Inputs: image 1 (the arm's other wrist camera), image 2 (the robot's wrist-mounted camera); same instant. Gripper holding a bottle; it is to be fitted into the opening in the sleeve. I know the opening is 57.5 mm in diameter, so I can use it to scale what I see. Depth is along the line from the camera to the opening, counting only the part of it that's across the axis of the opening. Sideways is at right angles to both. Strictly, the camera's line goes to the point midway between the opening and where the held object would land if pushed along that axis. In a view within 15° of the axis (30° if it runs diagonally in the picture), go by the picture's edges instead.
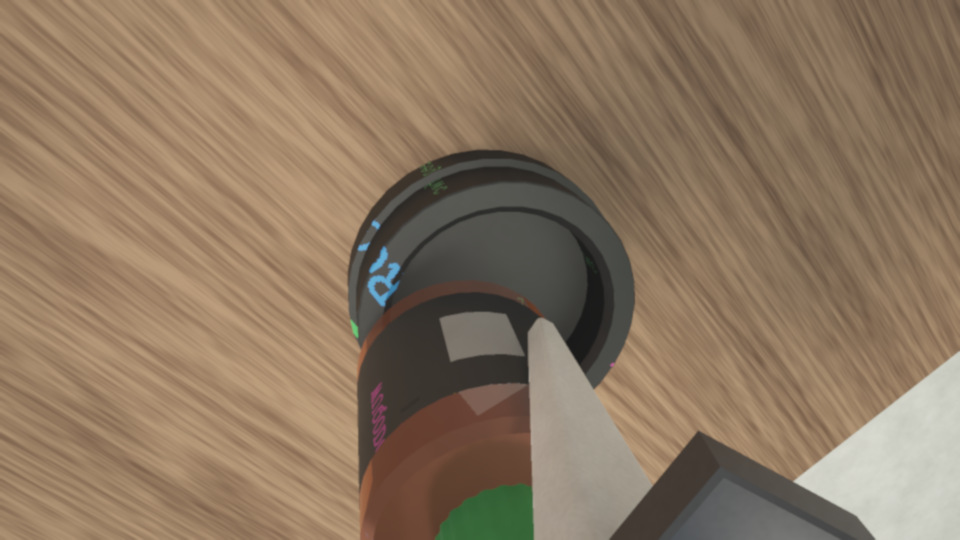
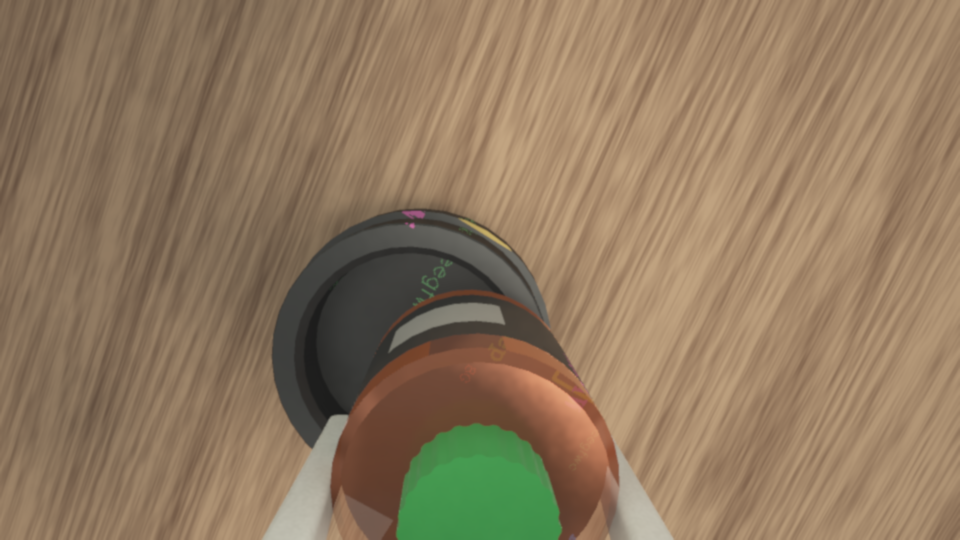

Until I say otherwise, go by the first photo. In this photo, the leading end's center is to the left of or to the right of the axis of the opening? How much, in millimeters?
Left, 15.2 mm
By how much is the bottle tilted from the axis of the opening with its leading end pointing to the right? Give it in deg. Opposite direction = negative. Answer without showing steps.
2
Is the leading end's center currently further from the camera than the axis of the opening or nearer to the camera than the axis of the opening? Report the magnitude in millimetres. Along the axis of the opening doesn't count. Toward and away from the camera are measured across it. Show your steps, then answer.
The first photo: leading end at (457, 366), opening at (502, 320)
The second photo: leading end at (469, 384), opening at (410, 362)
Let g be the gap along the axis, d the offset away from the first photo's camera, and s the offset to the right in the first photo
s ≈ -15.2 mm
In the first photo it looks 5.1 mm out along the axis: 0.51 g + 0.86 d + 0.08 s = 5.1
In the second photo it looks 0.0 mm out along the axis: 0.32 g - 0.88 d - 0.35 s = 0.0
Solving: g = 1.4 mm, d = 6.5 mm
So: Further, 6.5 mm
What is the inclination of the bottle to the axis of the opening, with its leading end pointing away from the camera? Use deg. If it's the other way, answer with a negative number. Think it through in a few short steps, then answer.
If it were straight, the bottle would be seen about 33° from end-on
It's seen about 35° from end-on
Its rear end leans 35 - 33 = 2° further from the camera, so its leading end points nearer to the camera
So: -2
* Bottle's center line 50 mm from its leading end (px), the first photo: (497, 512)
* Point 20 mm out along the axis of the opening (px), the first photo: (523, 359)
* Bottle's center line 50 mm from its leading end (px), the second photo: (475, 476)
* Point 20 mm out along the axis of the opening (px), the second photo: (400, 388)
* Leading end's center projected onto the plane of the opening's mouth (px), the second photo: (469, 383)
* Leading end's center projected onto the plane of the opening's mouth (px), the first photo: (457, 363)
